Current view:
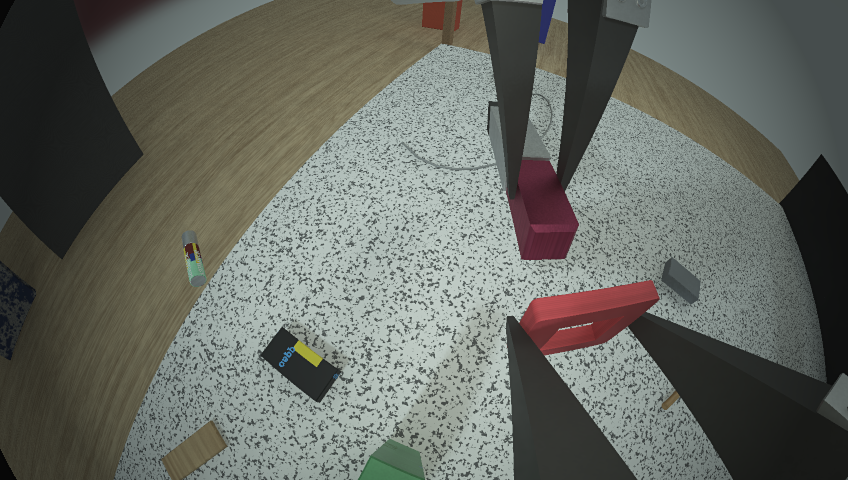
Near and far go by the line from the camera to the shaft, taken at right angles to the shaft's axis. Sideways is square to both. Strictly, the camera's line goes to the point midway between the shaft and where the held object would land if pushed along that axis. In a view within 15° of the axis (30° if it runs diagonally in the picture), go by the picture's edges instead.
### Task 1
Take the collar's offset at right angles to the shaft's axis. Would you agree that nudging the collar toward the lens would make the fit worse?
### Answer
No

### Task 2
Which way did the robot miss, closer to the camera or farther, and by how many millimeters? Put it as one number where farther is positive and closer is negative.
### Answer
+4.0 mm

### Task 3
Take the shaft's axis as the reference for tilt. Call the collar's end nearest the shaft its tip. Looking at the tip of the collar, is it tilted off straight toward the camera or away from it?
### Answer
Toward

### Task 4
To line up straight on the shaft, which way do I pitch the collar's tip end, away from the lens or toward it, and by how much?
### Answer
Away from the lens, 8°

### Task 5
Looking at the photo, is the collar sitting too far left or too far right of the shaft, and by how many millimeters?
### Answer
Too far right, 1.8 mm

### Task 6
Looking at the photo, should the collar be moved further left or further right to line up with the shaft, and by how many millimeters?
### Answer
Further left, 1.8 mm
